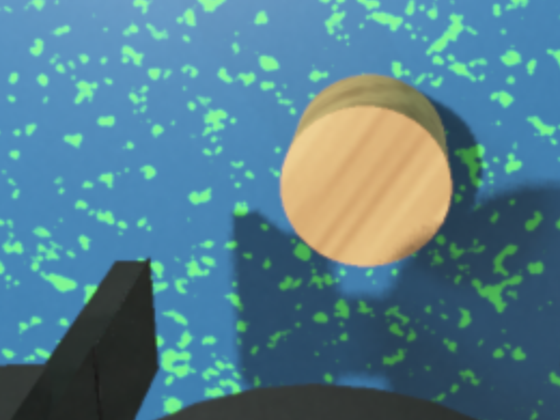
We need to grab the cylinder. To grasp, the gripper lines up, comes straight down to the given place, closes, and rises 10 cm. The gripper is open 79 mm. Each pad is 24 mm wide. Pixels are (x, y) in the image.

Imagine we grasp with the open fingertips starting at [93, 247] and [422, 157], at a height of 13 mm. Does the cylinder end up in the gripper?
No.
